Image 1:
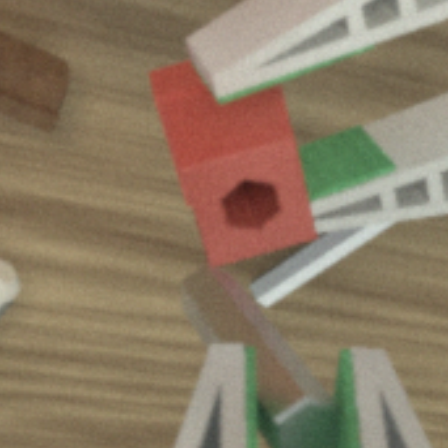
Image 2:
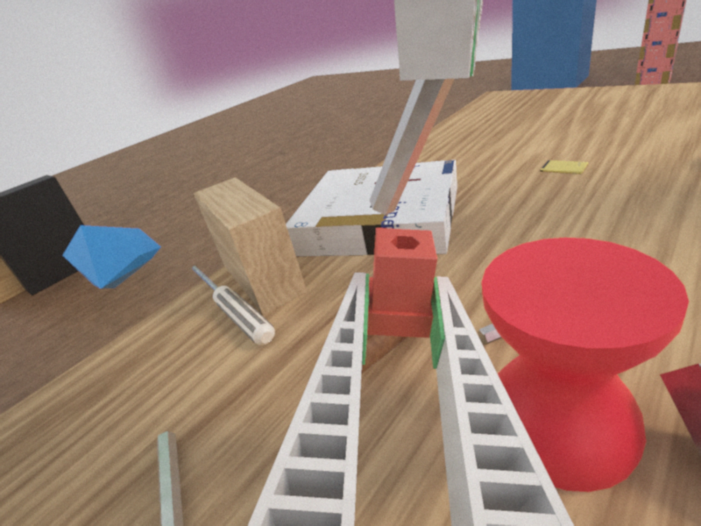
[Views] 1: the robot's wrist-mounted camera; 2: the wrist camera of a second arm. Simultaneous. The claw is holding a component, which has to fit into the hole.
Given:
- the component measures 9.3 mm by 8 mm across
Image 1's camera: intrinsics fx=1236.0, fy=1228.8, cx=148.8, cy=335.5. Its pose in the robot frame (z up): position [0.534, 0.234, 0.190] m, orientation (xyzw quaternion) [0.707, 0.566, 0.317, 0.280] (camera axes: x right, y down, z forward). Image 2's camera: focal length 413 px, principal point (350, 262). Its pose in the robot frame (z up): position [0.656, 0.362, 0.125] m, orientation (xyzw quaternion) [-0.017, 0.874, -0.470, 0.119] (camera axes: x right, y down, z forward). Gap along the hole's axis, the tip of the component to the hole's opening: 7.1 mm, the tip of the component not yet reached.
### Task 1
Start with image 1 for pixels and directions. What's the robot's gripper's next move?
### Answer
Swing the component's rear end 9 deg left and 16 deg away from the camera, pivoting on its tip. Roll it 13 deg counterclockwise, as seen from its rear end. Shift the component 9.9 mm right and 8.3 mm toward the camera. Then guide it straight in.
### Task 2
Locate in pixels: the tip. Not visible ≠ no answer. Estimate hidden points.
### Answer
(206, 291)
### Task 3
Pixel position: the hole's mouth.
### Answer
(251, 206)
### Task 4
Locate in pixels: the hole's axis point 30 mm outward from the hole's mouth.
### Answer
(286, 321)
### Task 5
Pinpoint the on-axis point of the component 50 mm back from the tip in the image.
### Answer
(298, 419)
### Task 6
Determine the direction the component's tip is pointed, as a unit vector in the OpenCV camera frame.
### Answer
[-0.17, -0.33, 0.93]
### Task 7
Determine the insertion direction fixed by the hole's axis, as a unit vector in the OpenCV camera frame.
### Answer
[-0.09, -0.60, 0.79]
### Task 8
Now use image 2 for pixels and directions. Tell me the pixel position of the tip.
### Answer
(381, 206)
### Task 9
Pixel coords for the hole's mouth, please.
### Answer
(405, 241)
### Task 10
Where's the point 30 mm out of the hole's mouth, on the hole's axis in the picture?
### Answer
(415, 151)
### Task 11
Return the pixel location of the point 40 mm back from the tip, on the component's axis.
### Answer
(429, 92)
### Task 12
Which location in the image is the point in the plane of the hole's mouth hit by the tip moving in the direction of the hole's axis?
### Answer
(380, 225)
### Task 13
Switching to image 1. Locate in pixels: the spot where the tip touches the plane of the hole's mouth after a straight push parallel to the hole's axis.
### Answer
(200, 265)
